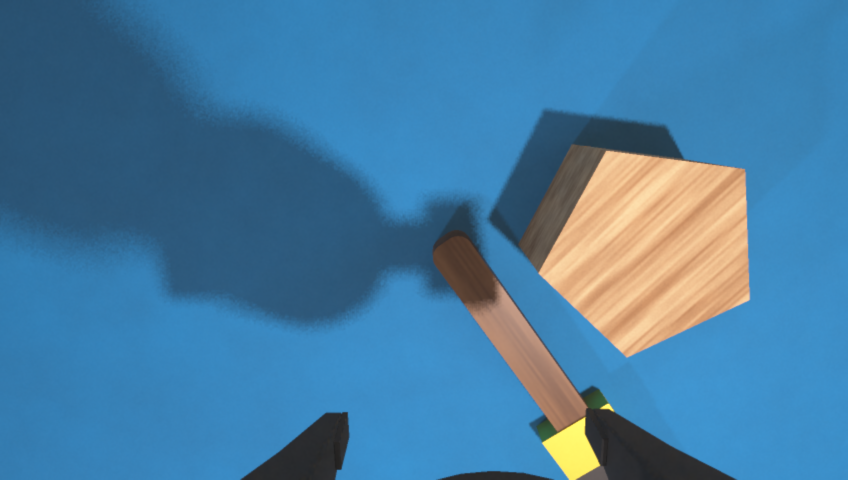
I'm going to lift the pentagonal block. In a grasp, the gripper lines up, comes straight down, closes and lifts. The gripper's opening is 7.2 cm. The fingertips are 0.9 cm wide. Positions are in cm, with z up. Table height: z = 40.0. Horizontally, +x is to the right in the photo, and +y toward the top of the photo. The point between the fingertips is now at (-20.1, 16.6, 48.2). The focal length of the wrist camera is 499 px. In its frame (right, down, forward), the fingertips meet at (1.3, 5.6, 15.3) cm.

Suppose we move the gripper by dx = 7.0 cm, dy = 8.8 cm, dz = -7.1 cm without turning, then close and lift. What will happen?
A finger catches its edge, and pushes it aside.

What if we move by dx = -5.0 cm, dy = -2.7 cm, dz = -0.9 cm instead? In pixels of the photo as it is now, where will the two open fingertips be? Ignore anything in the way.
(206, 479) and (419, 476)
